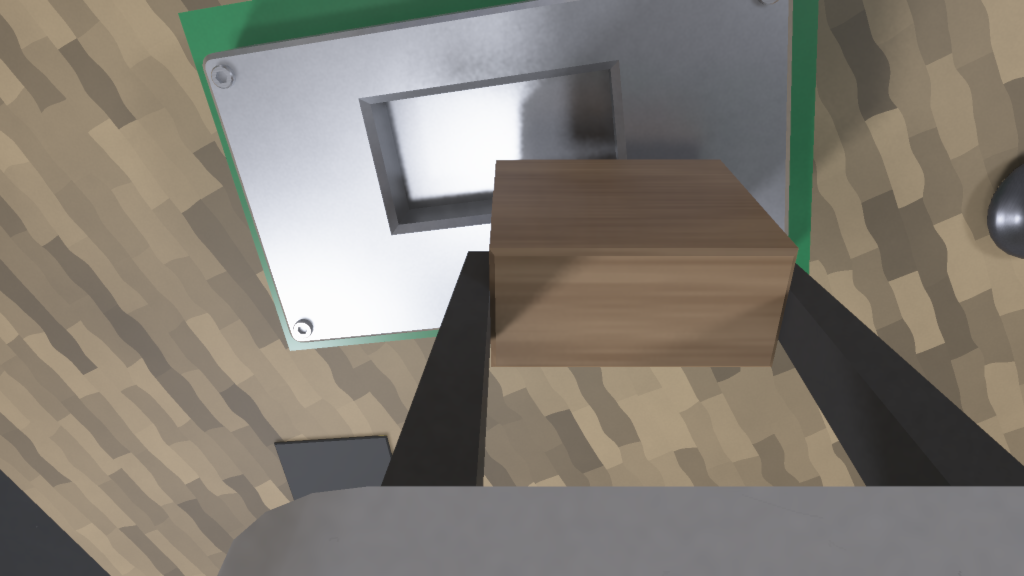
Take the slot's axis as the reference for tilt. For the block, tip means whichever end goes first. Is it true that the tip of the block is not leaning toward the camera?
No
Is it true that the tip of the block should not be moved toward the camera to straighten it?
Yes
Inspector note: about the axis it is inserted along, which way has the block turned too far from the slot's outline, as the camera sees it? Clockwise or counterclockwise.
clockwise
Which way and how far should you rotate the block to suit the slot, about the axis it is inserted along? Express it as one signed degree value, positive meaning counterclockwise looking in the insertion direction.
+9°
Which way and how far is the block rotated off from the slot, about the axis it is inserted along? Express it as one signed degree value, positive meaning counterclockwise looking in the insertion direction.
-9°
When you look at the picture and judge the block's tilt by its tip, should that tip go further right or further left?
The tip should go further right.
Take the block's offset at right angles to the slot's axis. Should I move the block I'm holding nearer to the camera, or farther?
I should move it nearer.
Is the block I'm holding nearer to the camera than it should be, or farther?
It's farther than it should be.
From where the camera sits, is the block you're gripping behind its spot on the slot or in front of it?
Behind
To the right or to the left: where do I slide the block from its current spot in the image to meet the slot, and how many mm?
To the left, 26.9 mm
